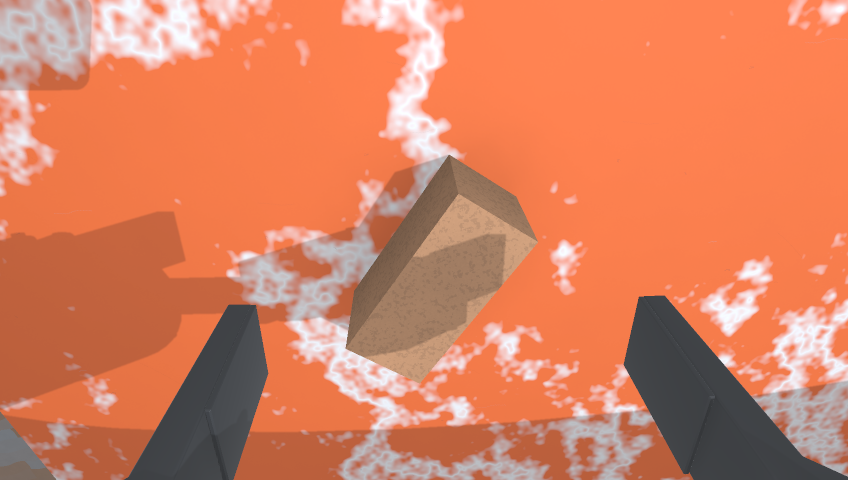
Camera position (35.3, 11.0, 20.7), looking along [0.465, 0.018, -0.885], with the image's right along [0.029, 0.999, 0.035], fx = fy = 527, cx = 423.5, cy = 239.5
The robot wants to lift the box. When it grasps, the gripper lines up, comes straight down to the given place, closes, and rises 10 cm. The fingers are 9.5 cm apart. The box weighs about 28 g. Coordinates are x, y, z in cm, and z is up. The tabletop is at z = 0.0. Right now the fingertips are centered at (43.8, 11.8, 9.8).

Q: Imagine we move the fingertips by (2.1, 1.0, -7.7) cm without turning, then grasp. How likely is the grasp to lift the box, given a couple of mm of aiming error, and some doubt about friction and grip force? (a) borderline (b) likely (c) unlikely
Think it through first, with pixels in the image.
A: Open fingertips: (342, 259) and (575, 255)
Their height above the table: 2.1 cm
Way in: clear.
The fingers overlap it by 2.1 cm from their tips.
Width at the pads: 5.1 cm
Once gripped, the pads press on it head-on.
Weight: about 28 g
Center of mass: (434, 269), 0.7 cm horizontally from the middle of where it's gripped
The pads can hold that.
Answer: b

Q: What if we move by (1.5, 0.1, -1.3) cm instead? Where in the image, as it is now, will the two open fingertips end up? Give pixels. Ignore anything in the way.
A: (285, 354) and (608, 346)

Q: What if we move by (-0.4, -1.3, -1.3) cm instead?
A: (223, 301) and (568, 293)
